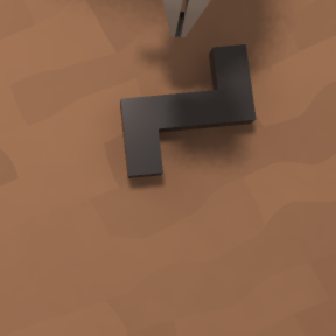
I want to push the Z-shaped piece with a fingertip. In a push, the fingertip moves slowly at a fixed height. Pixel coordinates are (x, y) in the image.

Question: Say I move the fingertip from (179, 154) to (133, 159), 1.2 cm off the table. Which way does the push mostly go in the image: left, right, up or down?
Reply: left

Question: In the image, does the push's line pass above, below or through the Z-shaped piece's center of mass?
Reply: Below it

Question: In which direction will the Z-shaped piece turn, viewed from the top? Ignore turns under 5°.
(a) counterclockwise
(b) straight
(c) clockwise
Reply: c
